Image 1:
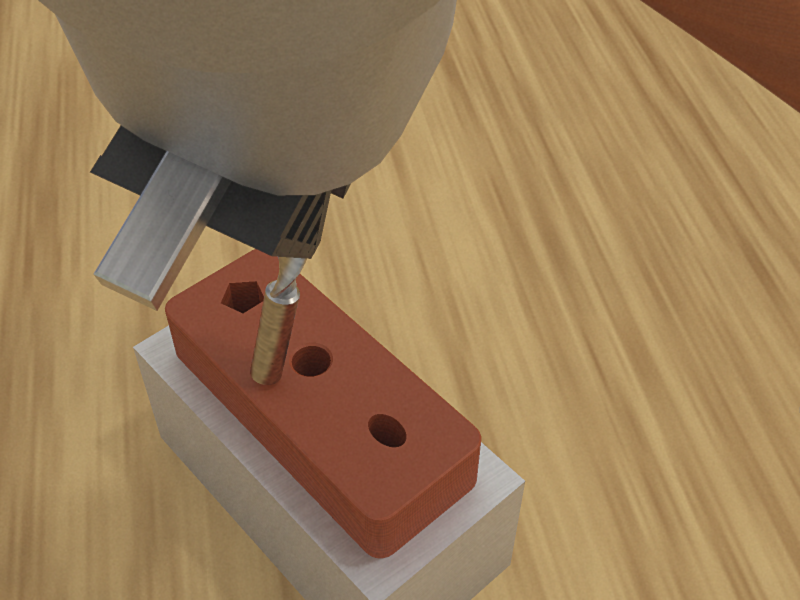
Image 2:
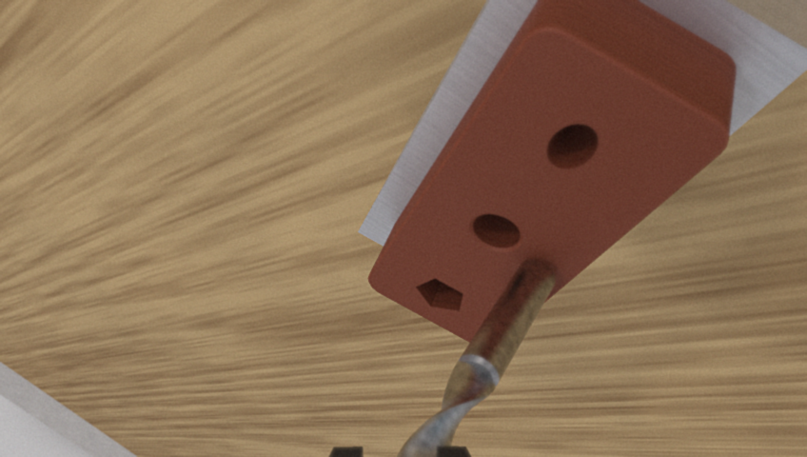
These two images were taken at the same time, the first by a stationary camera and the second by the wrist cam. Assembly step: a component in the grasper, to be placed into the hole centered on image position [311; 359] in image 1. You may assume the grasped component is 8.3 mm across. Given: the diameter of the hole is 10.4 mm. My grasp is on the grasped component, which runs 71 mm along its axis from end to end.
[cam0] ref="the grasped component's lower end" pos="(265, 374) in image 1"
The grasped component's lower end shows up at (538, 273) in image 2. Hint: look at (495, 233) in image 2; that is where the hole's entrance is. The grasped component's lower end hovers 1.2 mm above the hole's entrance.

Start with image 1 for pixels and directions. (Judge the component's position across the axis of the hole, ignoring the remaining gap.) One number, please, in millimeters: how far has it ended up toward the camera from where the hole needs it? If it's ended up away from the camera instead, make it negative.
+4 mm

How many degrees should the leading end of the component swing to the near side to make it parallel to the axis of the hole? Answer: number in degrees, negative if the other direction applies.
-1

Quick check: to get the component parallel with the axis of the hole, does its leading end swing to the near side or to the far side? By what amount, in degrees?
1 deg to the far side

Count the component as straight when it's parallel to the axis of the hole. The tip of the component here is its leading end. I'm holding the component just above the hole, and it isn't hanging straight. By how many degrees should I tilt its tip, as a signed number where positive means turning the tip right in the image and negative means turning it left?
13°

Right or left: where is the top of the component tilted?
right
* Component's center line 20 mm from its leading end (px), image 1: (276, 322)
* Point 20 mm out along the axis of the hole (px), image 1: (306, 310)
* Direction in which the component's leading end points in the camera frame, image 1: [-0.22, 0.69, 0.68]
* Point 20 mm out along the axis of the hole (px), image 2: (467, 307)
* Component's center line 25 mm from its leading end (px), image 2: (491, 350)
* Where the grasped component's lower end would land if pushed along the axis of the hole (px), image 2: (539, 269)
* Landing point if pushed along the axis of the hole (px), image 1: (266, 377)

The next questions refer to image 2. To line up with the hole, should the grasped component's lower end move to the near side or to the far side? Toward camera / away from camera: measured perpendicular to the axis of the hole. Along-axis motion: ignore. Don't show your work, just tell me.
Near side

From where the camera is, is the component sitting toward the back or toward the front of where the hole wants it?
back
